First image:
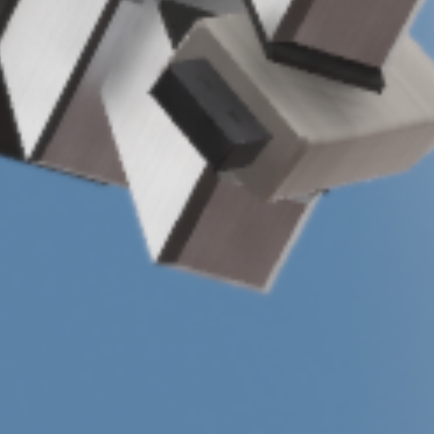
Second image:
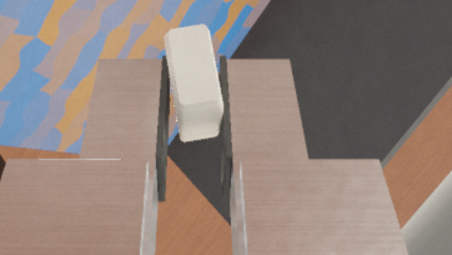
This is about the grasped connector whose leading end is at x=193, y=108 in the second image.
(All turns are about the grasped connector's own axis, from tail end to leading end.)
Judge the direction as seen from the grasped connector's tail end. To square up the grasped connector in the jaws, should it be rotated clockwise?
Yes
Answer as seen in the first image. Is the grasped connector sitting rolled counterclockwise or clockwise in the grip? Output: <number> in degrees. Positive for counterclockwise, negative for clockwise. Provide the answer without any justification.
-10
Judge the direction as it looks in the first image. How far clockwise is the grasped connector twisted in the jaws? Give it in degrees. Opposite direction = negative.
10
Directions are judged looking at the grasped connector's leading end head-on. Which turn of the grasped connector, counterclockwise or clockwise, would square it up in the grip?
Counterclockwise
